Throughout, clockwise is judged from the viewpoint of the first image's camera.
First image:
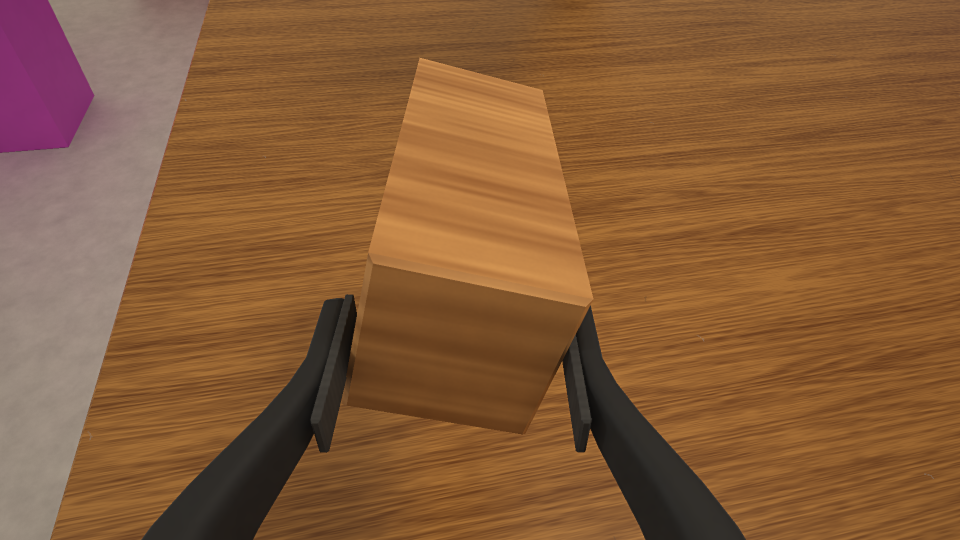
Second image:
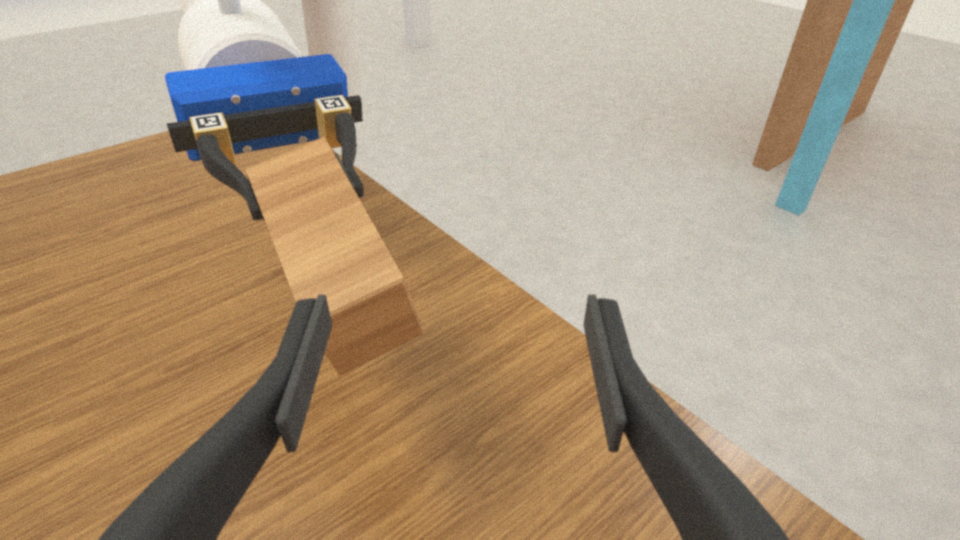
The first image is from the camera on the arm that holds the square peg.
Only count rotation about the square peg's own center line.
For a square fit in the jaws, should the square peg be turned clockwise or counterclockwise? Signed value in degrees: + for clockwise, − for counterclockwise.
-15

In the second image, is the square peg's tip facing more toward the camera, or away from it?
Toward
